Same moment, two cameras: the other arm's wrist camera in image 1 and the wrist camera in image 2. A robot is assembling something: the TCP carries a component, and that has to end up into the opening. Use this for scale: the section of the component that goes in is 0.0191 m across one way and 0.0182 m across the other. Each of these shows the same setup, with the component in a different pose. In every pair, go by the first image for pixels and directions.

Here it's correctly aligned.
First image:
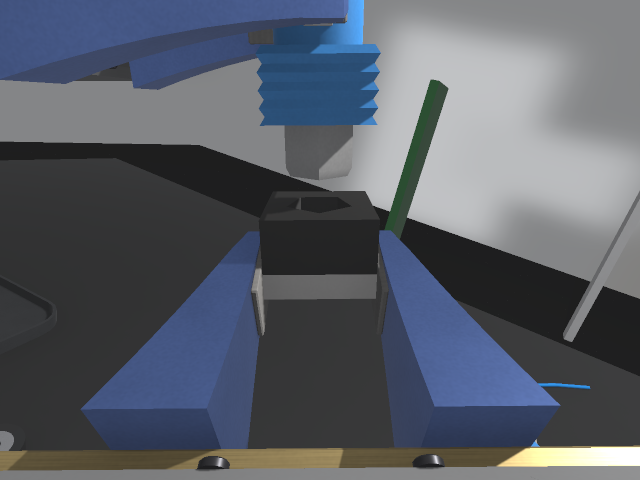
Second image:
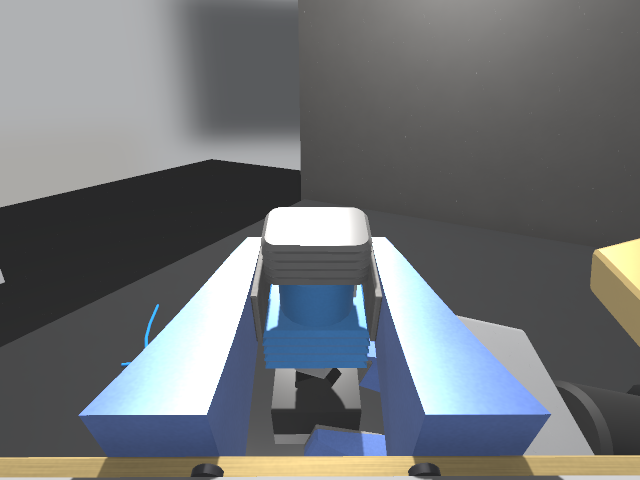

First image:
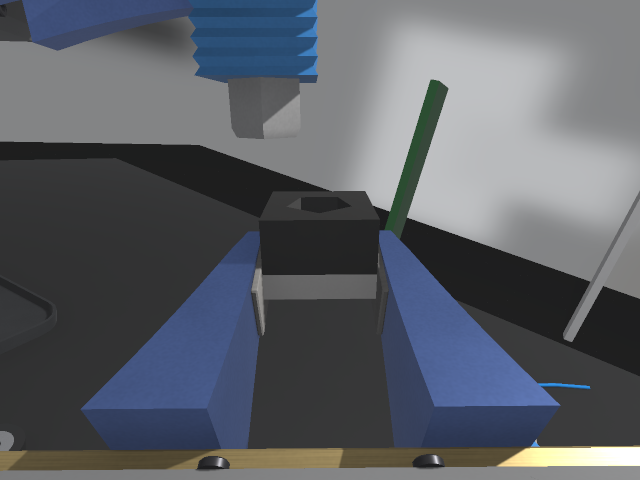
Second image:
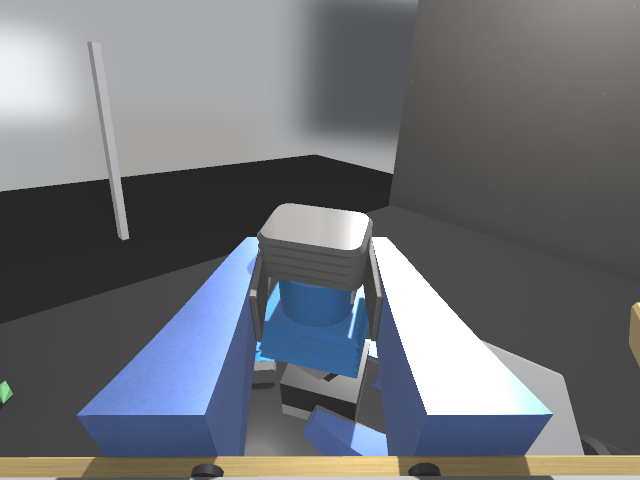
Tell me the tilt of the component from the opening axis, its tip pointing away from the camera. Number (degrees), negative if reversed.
-0.7
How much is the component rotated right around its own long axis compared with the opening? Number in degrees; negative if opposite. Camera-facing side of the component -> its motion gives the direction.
1.0
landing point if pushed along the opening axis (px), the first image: (271, 204)
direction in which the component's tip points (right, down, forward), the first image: [0.01, 0.94, 0.34]

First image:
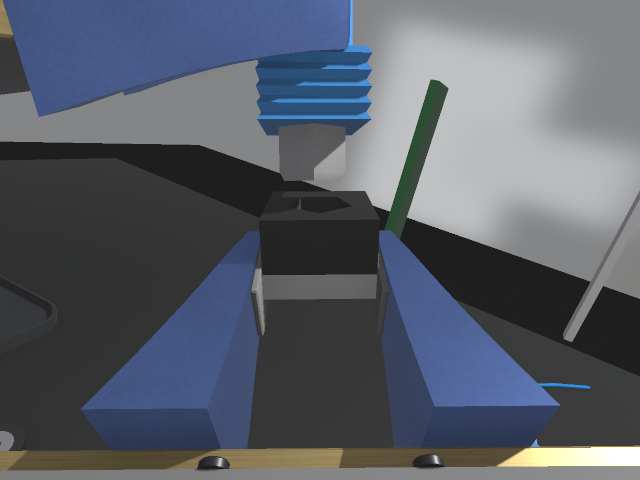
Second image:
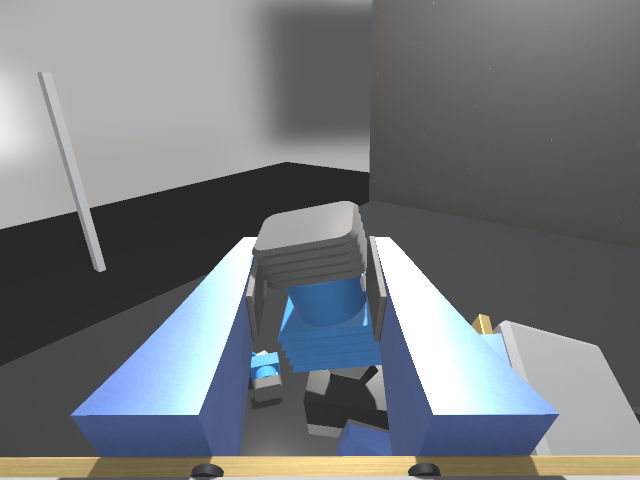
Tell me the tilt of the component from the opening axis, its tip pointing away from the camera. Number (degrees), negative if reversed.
-11.6
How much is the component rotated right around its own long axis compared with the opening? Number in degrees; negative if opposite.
3.8
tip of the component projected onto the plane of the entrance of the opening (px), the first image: (312, 204)
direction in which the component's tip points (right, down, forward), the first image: [0.01, 0.99, 0.16]

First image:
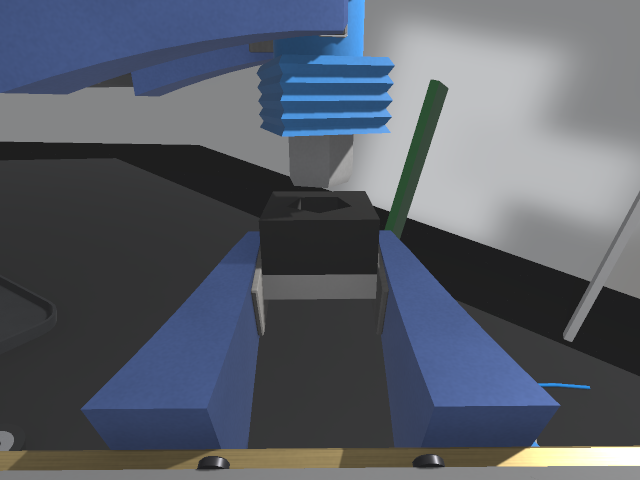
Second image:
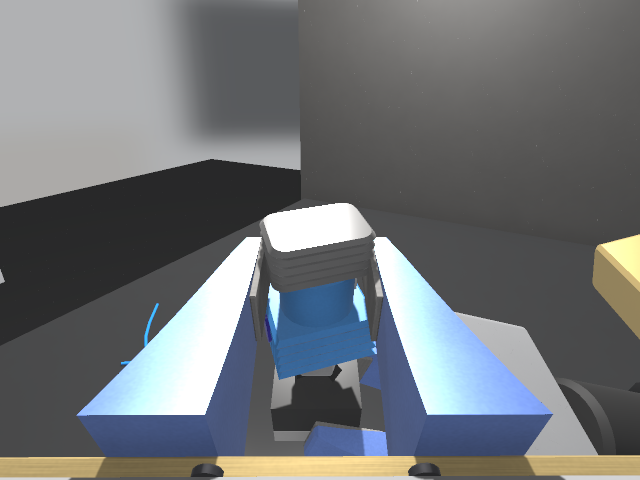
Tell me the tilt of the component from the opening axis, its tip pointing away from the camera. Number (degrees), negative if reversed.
0.0
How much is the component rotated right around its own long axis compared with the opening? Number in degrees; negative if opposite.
17.0
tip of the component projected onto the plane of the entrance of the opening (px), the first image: (319, 203)
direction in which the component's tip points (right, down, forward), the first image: [0.01, 0.94, 0.35]

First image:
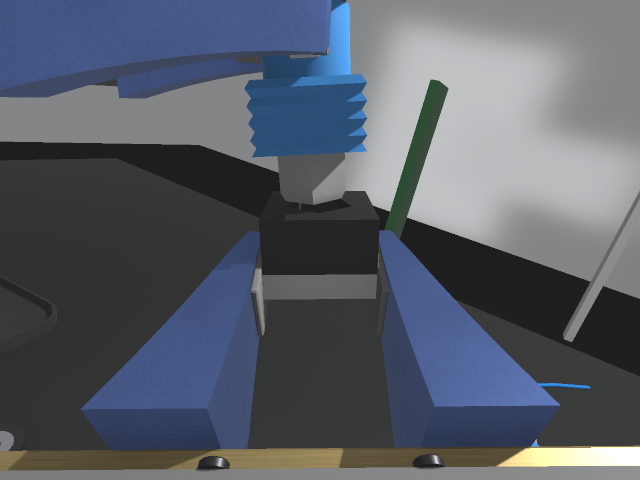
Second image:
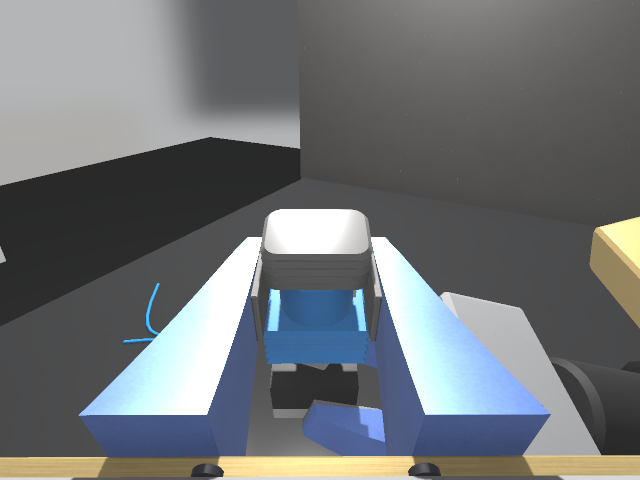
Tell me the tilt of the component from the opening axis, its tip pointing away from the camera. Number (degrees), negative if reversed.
-0.1
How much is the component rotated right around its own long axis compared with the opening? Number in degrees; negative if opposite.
0.0
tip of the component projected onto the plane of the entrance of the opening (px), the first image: (313, 204)
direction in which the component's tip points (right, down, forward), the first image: [0.05, 0.94, 0.35]

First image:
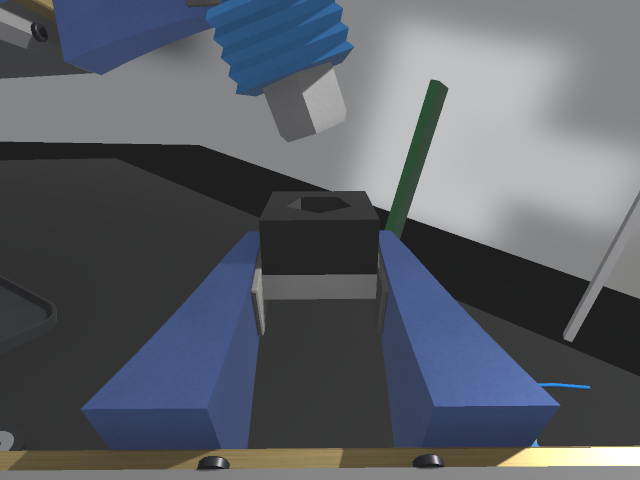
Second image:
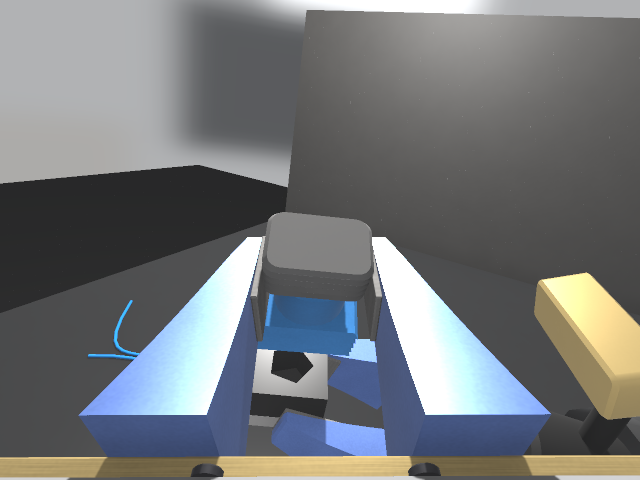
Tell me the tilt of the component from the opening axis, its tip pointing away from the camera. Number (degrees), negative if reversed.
-0.2
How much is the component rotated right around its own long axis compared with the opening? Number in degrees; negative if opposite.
1.2
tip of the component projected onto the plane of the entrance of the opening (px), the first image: (316, 206)
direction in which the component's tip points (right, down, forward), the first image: [0.34, 0.88, 0.33]
